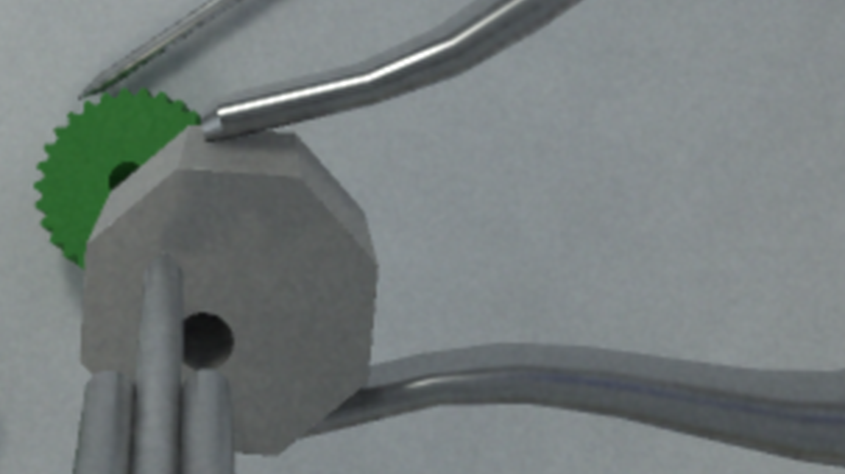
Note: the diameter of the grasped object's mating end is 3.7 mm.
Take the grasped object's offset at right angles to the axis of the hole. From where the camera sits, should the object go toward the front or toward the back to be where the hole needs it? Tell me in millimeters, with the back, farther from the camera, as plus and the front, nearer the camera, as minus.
+8.3 mm

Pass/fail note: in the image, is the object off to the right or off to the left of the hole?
Off to the left

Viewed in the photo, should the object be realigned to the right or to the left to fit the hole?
Right

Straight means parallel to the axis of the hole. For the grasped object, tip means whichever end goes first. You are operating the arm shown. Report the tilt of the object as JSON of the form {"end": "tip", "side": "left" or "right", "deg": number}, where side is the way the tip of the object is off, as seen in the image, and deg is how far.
{"end": "tip", "side": "left", "deg": 4.3}

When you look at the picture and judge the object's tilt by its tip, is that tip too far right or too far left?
The tip is too far left.

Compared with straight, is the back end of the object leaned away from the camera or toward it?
Away from the camera
